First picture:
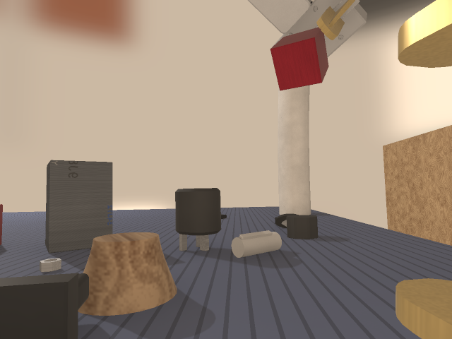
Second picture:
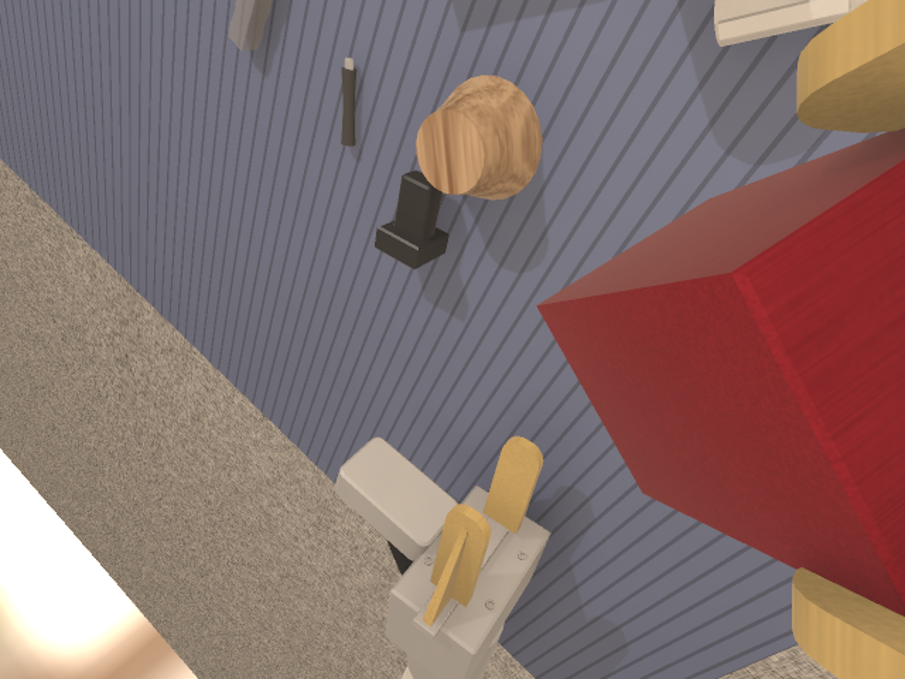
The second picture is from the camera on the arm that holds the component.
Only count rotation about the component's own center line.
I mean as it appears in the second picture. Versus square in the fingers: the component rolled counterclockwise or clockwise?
Counterclockwise
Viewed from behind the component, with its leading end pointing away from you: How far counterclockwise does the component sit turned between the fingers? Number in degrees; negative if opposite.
32
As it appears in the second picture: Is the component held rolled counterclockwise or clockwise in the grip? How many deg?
Counterclockwise, 32°
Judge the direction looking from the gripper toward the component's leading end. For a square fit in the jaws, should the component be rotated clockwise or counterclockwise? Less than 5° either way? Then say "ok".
Clockwise
